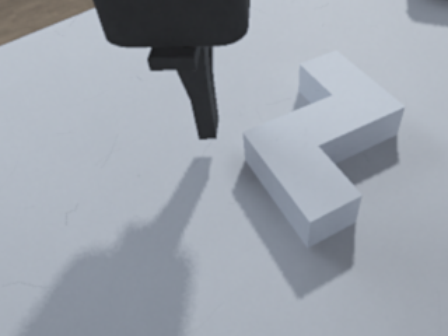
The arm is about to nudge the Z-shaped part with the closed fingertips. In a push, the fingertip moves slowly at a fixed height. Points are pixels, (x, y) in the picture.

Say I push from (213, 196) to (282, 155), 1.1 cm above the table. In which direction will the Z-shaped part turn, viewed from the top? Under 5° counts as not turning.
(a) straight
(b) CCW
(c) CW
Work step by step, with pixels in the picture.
In the picture, it goes mostly right.
The center of mass is at (324, 133).
The push's line passes through the center of mass.
Pushing right, through the center of mass, slides it with almost no turn.
Answer: a
